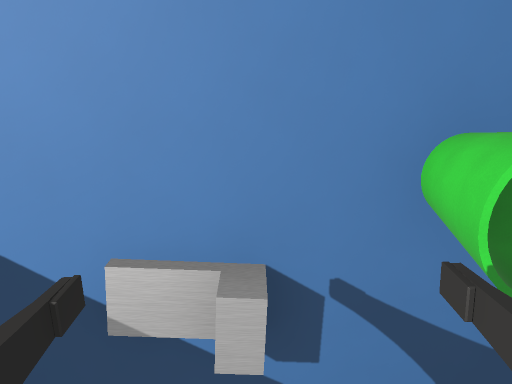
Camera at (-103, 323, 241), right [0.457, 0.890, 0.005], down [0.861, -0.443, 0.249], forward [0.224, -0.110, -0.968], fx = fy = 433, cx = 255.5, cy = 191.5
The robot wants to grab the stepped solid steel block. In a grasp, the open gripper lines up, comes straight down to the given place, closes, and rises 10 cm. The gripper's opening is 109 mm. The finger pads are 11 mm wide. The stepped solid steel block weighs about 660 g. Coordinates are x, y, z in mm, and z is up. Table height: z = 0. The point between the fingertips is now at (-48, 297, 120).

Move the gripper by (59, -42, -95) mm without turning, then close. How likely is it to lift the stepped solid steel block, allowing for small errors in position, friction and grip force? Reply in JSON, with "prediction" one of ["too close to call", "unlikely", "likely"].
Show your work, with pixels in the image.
Open fingertips: (142, 327) and (337, 319)
Their height above the table: 25 mm
Way in: clear.
The fingers overlap it by 18 mm from their tips.
Width at the pads: 26 mm
Once gripped, the pads press on it about 5° from head-on.
Weight: about 660 g
Center of mass: (208, 308), 20 mm horizontally from the middle of where it's gripped
The pads can hold that.
Answer: {"prediction": "likely"}
